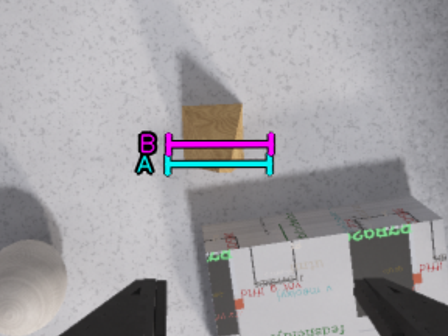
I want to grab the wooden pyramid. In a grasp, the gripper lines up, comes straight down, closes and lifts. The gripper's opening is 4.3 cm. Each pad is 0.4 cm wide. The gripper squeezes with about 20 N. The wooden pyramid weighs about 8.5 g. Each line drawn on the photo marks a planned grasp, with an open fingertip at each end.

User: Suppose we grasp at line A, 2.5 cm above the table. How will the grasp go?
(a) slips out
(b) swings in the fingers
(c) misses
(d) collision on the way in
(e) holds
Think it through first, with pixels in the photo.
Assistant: Open fingertips: (167, 164) and (269, 163)
Way in: clear.
The fingers overlap it by 1.5 cm from their tips.
Width at the pads: 1.3 cm
Once gripped, the pads press on it about 15° from head-on.
Weight: about 8.5 g
Center of mass: (216, 142), 0.5 cm horizontally from the middle of where it's gripped
The pads can hold that.
Answer: e
